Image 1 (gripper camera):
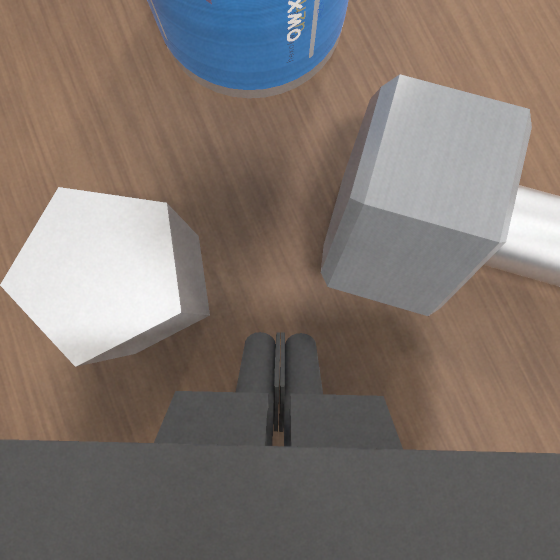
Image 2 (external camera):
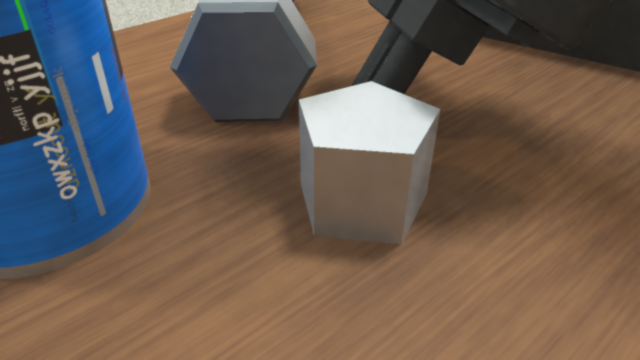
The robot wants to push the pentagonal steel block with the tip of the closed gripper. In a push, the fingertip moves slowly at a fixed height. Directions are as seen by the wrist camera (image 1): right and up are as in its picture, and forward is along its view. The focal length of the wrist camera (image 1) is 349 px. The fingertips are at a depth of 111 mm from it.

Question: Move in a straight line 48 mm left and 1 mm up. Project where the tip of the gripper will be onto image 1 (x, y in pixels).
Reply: (130, 347)

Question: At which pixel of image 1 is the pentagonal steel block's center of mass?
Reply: (127, 278)

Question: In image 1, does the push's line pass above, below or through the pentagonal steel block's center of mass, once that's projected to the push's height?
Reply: Below it

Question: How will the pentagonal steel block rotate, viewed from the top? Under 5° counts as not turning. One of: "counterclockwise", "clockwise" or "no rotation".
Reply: clockwise
